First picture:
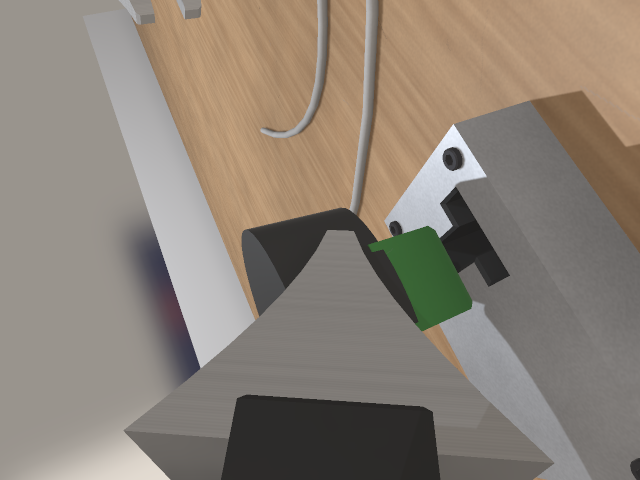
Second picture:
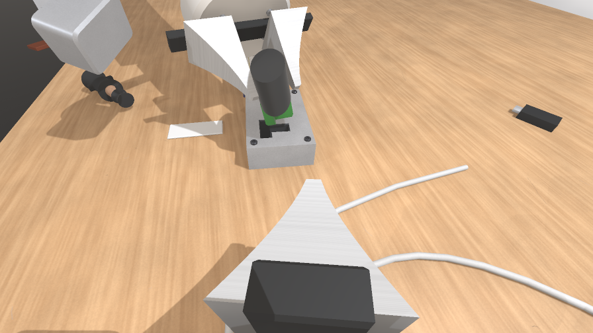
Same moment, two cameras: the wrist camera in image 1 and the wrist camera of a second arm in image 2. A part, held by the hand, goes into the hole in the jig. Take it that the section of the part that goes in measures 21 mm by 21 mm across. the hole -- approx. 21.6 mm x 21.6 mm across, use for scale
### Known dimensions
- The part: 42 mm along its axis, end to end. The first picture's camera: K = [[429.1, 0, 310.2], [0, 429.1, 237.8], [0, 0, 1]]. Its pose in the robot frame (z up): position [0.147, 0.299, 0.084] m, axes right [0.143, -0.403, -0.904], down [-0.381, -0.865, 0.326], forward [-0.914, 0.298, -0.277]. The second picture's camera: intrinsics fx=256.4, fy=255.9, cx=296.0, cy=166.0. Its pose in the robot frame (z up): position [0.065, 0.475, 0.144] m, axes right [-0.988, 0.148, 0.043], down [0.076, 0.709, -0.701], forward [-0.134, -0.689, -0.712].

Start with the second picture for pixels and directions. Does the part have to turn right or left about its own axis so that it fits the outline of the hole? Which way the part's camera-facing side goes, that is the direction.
Right
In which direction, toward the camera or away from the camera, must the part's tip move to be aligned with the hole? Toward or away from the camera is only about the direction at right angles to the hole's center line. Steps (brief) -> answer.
The second picture: tip at (279, 116), hole at (274, 128)
The first picture: tip at (431, 277), hole at (458, 248)
Let g be the gap along the axis, d the offset away from the second picture's camera, and s the offset to the right in the second picture
s ≈ 4.1 mm
In the second picture it looks 8.9 mm out along the axis: 0.8 g + 0.6 d - 0.01 s = 8.9
In the first picture it looks 4.2 mm across the axis (down is positive): 1.0 d + 0.07 s = 4.2
Solving: g = 8.2 mm, d = 3.9 mm
So: Toward
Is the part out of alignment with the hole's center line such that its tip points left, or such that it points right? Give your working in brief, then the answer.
Tip at (279, 116)
30 mm back along its center line: (271, 80)
If it were straight, that would be at (279, 79)
The difference has a component of 8.3 px left
At about 1.47 px/mm, that's 8.3 / 1.47 = 5.6 mm
Its tail end leans asin(5.6 / 30) = 11° that way, so its tip points right
So: Right
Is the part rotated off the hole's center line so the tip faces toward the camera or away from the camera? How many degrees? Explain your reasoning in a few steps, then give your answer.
If it were straight, the part would be seen about 56° from end-on
It's seen about 55° from end-on
Its tail end leans 56 - 55 = 1° toward the camera, so its tip points away from the camera
So: Away, 1 degree
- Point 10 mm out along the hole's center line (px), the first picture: (425, 261)
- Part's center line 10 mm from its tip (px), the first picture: (400, 289)
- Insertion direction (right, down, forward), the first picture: [0.90, -0.33, 0.28]
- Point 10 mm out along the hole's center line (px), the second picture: (274, 117)
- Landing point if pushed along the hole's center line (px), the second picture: (279, 124)
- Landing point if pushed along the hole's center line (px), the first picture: (457, 266)
